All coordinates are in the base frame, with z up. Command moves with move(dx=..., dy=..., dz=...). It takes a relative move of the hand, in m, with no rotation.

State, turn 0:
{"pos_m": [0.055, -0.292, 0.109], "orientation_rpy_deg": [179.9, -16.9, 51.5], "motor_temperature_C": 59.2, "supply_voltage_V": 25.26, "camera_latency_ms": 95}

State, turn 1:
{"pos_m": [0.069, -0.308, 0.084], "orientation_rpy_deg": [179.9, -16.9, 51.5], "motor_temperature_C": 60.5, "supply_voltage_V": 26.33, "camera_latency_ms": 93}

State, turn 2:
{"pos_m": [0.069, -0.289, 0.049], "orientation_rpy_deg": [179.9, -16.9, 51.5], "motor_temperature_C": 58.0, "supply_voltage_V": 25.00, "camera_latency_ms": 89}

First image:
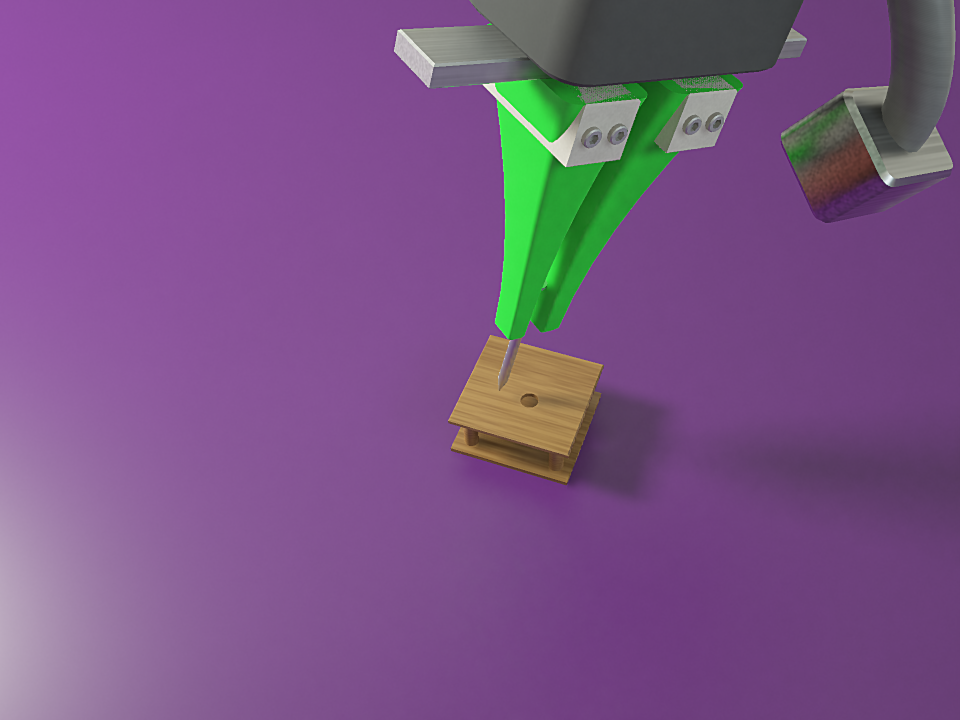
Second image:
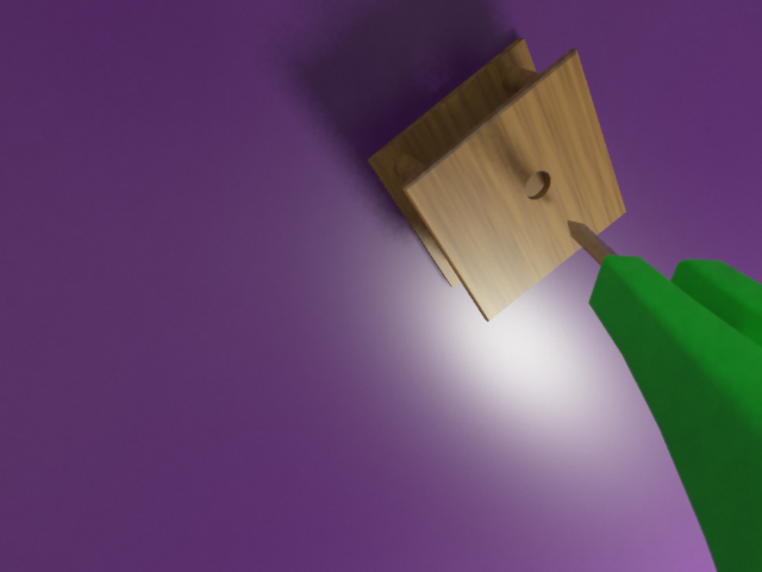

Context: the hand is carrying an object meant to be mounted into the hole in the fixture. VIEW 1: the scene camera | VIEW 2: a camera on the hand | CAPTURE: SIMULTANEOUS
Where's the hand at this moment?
[0.069, -0.289, 0.049]

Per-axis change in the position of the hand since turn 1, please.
[0.000, 0.019, -0.035]

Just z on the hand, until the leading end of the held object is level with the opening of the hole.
move(dx=0.000, dy=0.000, dz=-0.003)

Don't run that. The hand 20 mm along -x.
move(dx=-0.020, dy=0.000, dz=0.000)
